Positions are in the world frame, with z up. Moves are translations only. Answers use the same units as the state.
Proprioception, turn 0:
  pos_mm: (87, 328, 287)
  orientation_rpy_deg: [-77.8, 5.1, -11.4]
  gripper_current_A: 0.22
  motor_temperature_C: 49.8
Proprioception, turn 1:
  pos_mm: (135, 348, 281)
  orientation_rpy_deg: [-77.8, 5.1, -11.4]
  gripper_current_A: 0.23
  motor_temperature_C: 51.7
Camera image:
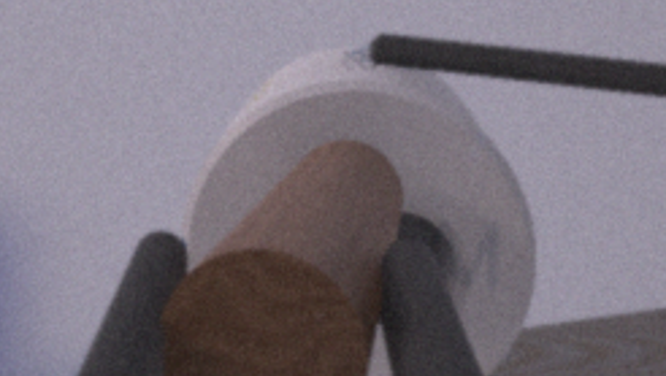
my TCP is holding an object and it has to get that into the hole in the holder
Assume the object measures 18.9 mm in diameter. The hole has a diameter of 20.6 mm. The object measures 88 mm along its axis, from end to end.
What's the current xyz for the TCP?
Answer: (135, 348, 281)
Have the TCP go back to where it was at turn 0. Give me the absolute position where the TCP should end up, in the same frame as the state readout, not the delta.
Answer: (87, 328, 287)
